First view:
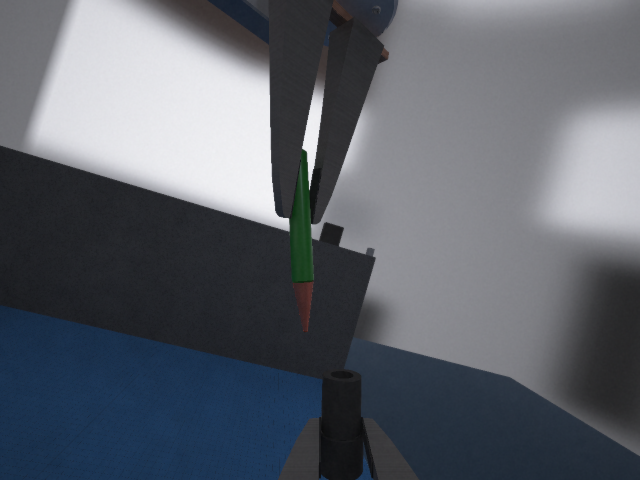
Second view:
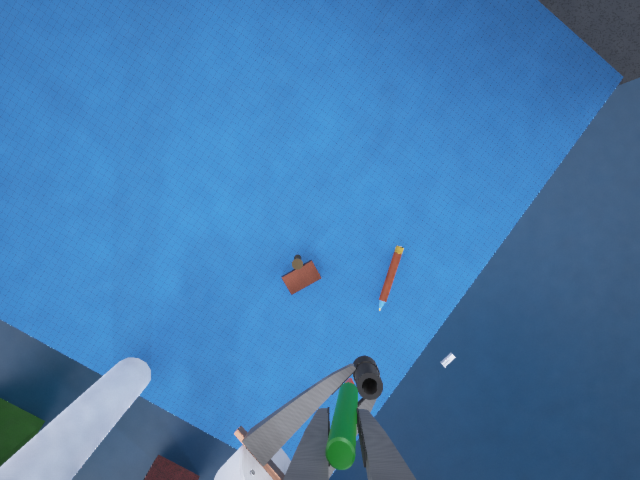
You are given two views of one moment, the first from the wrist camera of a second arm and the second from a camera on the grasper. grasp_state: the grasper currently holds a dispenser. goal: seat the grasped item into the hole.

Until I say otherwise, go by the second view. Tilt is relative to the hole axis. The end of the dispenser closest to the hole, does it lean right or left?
It leans right.
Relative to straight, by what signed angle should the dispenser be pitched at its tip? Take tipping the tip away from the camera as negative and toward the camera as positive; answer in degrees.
+3°
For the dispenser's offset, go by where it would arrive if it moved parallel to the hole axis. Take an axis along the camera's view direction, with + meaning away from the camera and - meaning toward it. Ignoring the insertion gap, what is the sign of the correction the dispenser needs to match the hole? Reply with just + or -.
+
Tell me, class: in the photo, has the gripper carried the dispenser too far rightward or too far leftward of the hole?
It has carried it too far leftward.
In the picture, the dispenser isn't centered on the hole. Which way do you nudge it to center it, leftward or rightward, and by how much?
Rightward, 14.0 mm
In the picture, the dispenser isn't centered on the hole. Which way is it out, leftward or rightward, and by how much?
Leftward, 14.0 mm
